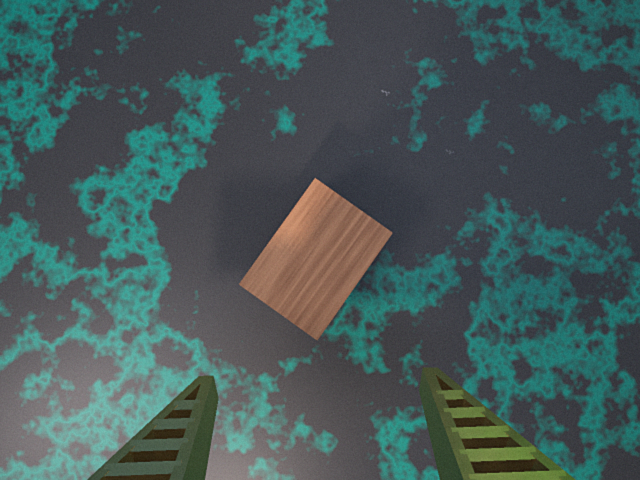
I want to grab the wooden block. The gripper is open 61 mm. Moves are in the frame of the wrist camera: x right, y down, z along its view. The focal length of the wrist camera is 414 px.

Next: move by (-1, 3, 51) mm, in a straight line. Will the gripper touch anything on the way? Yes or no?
Yes

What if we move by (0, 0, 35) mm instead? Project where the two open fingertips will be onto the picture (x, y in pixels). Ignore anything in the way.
(239, 354) and (398, 348)

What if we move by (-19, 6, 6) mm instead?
(158, 399) and (354, 392)

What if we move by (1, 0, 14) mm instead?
(228, 371) and (412, 365)
